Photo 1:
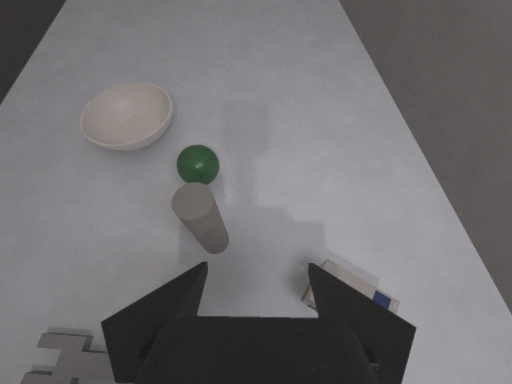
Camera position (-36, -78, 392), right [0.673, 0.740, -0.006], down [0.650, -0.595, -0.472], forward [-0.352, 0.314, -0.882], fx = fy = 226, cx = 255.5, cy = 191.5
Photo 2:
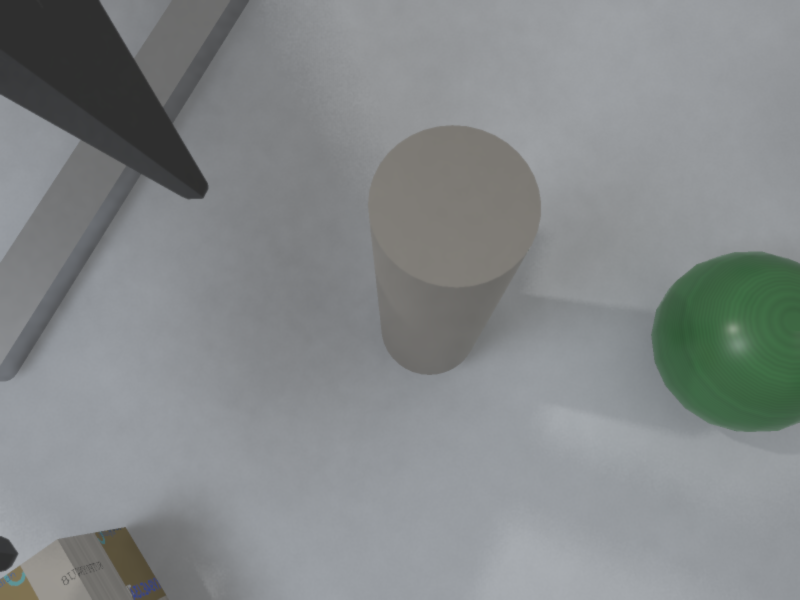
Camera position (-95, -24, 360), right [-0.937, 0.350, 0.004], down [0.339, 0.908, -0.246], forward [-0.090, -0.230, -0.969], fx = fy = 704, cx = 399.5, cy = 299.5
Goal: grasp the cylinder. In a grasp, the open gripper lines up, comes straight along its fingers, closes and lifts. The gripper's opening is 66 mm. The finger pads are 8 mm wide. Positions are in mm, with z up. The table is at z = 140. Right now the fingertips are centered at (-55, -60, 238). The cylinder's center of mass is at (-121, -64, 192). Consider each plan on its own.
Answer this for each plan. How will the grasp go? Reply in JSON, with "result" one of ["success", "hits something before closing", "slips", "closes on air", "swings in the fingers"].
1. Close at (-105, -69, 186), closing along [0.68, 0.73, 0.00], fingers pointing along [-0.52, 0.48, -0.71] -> {"result": "slips"}
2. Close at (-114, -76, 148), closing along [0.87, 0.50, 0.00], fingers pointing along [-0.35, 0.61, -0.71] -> {"result": "slips"}
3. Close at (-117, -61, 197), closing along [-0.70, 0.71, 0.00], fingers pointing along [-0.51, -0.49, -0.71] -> {"result": "success"}
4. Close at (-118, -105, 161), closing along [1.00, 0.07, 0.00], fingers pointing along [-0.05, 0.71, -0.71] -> {"result": "closes on air"}
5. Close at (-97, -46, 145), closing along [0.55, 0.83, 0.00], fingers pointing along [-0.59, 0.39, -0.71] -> {"result": "hits something before closing"}
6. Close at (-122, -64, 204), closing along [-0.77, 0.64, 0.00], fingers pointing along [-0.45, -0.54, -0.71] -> {"result": "success"}
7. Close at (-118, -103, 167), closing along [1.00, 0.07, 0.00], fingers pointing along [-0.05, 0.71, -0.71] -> {"result": "closes on air"}
